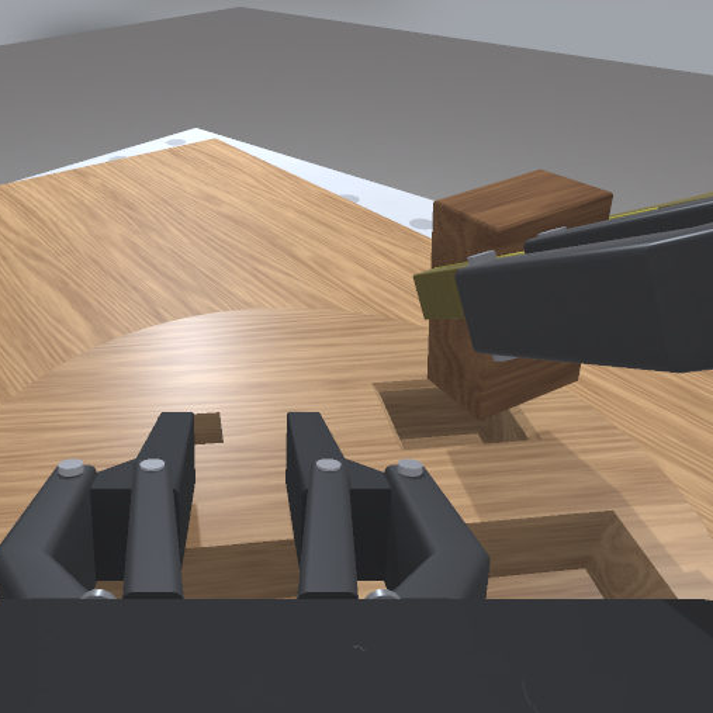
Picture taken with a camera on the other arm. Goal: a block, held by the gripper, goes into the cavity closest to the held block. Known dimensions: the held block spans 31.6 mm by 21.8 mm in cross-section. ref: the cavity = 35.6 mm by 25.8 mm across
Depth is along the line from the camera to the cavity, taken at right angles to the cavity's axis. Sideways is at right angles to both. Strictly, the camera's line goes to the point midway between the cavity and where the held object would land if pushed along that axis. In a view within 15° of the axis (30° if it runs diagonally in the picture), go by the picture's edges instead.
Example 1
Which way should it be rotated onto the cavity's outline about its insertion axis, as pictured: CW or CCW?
CW
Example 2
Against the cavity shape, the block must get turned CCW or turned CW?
CW
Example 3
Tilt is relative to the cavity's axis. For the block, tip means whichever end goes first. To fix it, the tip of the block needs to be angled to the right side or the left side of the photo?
It needs to be angled to the left side.
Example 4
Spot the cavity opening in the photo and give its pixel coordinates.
[451, 409]
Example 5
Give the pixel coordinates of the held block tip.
[500, 380]
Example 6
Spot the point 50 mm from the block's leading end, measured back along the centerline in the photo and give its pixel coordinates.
[519, 205]
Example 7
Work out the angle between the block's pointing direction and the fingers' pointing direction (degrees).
62 deg
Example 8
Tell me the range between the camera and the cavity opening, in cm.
20.2 cm
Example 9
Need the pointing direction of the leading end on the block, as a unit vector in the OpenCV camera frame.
[0.13, 0.82, 0.56]
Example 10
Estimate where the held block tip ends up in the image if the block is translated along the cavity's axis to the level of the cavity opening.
[489, 418]
